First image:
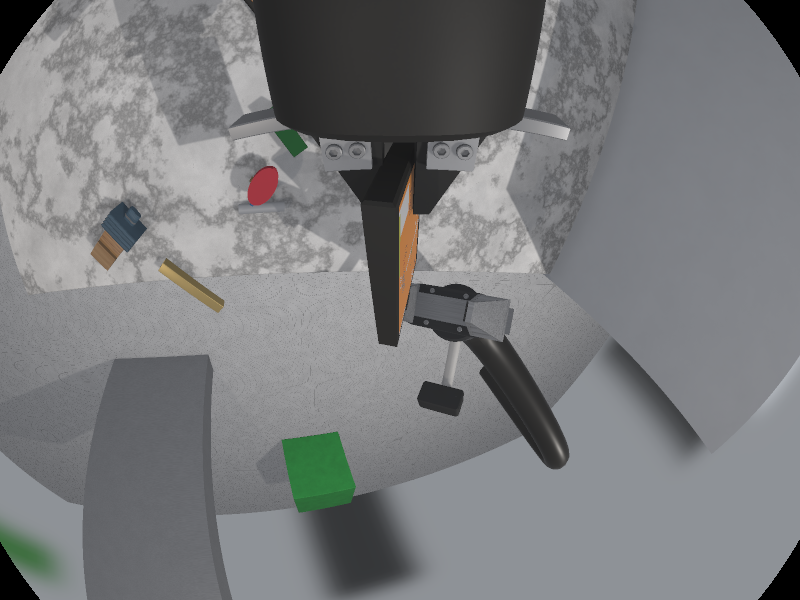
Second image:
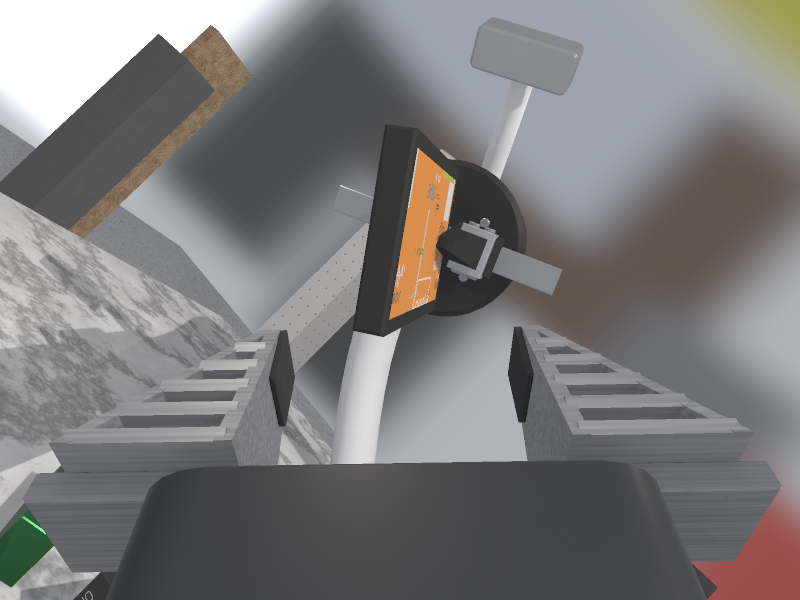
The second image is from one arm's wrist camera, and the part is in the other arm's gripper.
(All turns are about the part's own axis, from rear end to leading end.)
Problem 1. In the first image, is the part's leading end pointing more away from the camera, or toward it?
away
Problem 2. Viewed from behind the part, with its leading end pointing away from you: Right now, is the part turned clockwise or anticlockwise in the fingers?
clockwise
